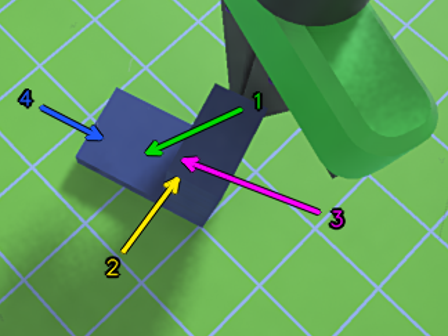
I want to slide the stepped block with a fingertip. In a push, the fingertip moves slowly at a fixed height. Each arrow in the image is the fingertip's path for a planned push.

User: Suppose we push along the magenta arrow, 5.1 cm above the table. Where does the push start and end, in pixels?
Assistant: From (318, 212) to (184, 160)

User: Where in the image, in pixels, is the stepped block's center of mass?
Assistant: (188, 158)

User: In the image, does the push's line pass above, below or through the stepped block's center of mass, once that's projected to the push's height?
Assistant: Below it

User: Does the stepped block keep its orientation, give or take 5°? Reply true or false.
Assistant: false
